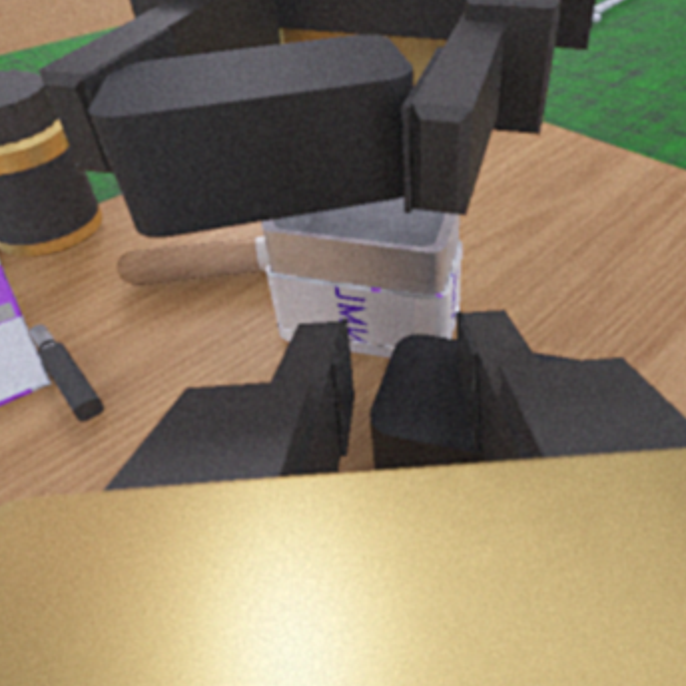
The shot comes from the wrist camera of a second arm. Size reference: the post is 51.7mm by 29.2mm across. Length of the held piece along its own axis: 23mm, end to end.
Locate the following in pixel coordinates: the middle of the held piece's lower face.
(279, 182)
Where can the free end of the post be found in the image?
(363, 212)
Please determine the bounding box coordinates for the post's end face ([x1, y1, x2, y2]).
[256, 177, 462, 254]
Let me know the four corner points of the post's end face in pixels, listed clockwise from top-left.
(295, 177), (462, 196), (443, 254), (256, 229)
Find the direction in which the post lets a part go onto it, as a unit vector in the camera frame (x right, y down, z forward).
[0.01, 0.74, 0.67]
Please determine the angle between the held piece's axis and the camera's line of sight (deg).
66 degrees
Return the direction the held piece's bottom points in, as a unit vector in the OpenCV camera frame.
[0.06, 0.78, 0.62]
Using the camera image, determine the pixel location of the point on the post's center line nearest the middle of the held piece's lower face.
(356, 119)
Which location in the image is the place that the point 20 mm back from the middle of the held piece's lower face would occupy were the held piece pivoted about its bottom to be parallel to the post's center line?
(262, 88)
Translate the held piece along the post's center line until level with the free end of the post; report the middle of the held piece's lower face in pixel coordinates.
(296, 282)
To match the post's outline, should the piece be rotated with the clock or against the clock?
with
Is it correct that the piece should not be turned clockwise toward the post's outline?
No
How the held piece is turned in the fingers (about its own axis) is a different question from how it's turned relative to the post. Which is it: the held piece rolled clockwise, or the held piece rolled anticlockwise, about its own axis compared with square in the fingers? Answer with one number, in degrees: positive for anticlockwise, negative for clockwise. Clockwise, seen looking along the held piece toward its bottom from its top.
27
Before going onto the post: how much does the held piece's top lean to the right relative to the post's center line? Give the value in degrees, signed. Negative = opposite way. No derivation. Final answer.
-2
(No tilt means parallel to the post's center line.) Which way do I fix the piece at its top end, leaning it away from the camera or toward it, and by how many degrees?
Toward the camera, 4°
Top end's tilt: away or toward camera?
away
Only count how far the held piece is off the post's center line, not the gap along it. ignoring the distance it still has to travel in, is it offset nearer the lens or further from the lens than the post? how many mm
nearer the lens, 28.5 mm
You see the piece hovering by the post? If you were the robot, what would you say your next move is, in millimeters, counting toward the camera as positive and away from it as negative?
-28.5 mm
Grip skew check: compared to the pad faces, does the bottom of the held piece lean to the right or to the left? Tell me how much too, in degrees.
Right, 4 degrees
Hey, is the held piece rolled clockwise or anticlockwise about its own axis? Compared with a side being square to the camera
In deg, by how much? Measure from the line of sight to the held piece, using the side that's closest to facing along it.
Clockwise, 1 degree
